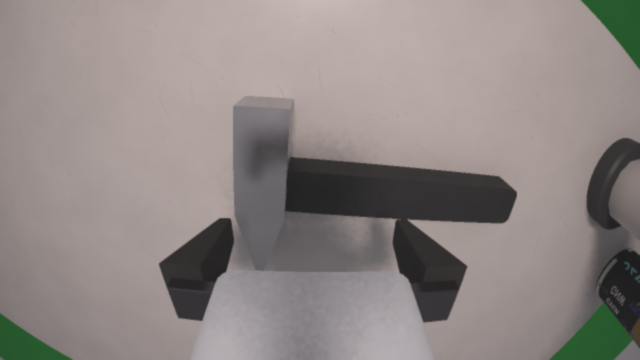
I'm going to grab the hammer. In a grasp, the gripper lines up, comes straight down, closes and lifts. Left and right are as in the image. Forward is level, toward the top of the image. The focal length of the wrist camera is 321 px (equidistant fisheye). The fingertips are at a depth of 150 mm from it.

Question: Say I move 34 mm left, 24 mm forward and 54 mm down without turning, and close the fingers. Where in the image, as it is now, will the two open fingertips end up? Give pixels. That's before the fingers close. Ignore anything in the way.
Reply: [196, 147] and [322, 147]

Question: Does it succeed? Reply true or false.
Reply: true
